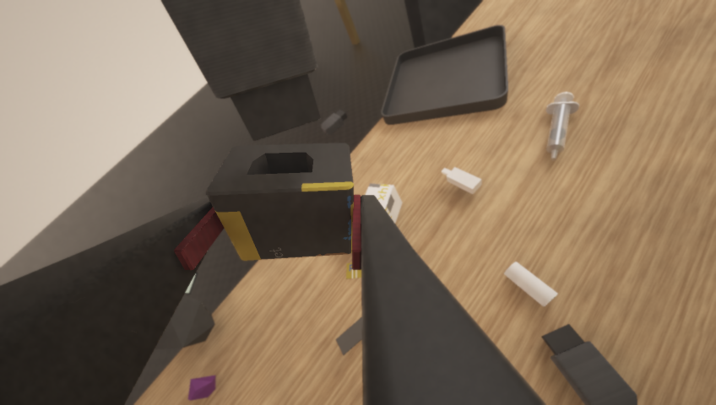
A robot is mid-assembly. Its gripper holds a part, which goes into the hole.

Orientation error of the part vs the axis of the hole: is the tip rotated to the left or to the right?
Right

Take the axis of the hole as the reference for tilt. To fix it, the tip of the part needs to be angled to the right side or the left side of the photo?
It needs to be angled to the left side.

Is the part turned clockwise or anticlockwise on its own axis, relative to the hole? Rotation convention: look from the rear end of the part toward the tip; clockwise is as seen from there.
Anticlockwise

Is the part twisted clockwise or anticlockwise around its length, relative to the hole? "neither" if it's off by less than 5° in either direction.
Anticlockwise
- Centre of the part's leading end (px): x=285, y=122
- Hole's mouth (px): x=282, y=162
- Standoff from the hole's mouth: 12.9 mm
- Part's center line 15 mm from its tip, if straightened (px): x=273, y=65
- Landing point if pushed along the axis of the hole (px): x=292, y=160
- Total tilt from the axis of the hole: 11°
